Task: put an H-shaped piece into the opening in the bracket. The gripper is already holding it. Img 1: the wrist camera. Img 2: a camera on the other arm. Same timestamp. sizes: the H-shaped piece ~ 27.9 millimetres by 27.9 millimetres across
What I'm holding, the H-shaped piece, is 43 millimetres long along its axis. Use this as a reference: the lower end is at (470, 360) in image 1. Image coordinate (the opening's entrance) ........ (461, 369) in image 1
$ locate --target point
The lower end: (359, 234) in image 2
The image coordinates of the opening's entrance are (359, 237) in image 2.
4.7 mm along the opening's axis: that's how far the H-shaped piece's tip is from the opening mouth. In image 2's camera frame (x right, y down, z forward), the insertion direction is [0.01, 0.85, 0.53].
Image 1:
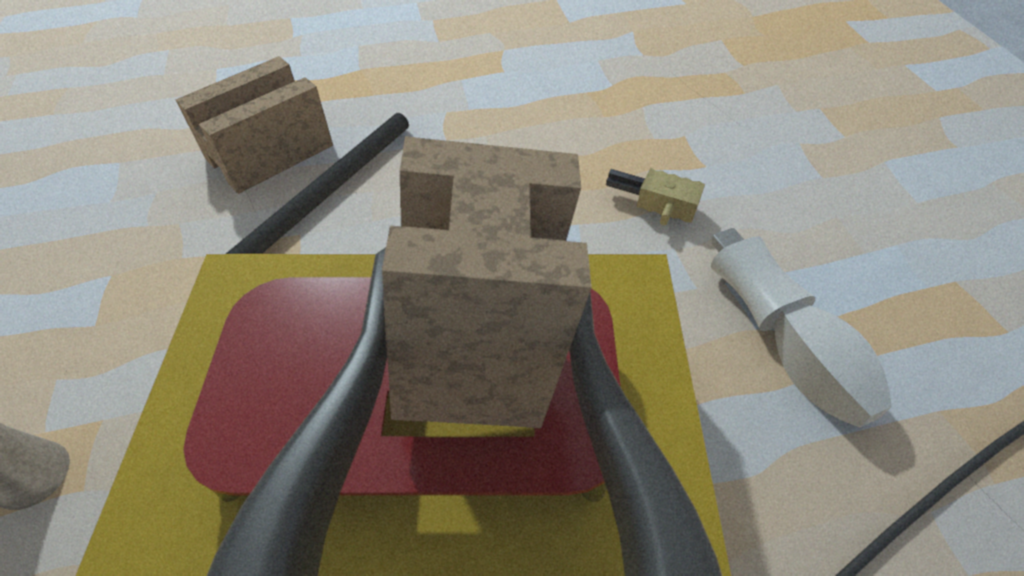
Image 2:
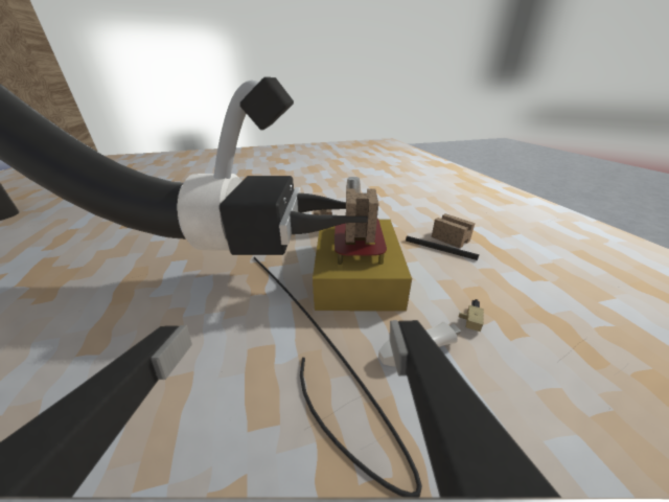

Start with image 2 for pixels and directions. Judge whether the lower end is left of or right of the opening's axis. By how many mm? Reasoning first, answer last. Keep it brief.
Lower end at (359, 234), opening at (359, 237)
Gap along the axis ≈ 4.7 mm
Pushed straight in, it lands at (359, 238)
Its miss has a component of 0.4 px left
Scale that way ≈ 0.98 px/mm
Offset = 0.4 / 0.98 = 0.4 mm
Answer: left, 0.4 mm
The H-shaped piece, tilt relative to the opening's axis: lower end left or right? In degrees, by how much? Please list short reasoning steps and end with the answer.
Lower end at (359, 234)
30 mm back along its center line: (361, 207)
If it were straight, that would be at (360, 206)
The difference has a component of 0.7 px right
At about 1.06 px/mm, that's 0.7 / 1.06 = 0.7 mm
Its top leans asin(0.7 / 30) = 1° that way, so its lower end points left
Answer: left, 1°
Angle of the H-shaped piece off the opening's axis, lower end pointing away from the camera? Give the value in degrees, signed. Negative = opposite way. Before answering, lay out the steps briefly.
If it were straight, the H-shaped piece would be seen about 62° from end-on
It's seen about 55° from end-on
Its top leans 62 - 55 = 7° towards the camera, so its lower end points away from the camera
Answer: 7
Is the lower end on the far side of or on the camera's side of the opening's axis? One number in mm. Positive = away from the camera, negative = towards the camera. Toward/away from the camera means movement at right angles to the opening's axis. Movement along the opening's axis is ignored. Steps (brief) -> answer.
Image 2: lower end at (359, 234), opening at (359, 237)
Image 1: lower end at (470, 360), opening at (461, 369)
Let g be the gap along the axis, d the offset away from image 2's camera, and s the offset to the right in image 2
s ≈ -0.4 mm
In image 2 it looks 3.1 mm out along the axis: 0.88 g + 0.48 d = 3.1
In image 1 it looks 1.9 mm across the axis (right is positive): -0.97 d + 0.24 s = 1.9
Solving: g = 4.6 mm, d = -2.1 mm
Answer: -2.1
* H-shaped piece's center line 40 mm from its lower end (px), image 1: (489, 218)
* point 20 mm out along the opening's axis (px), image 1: (454, 312)
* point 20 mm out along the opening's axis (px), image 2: (360, 219)
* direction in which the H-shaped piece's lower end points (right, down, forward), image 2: [0.00, 0.78, 0.63]
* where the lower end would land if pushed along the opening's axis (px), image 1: (471, 372)
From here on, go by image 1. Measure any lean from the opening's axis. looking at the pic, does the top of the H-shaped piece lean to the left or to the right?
right
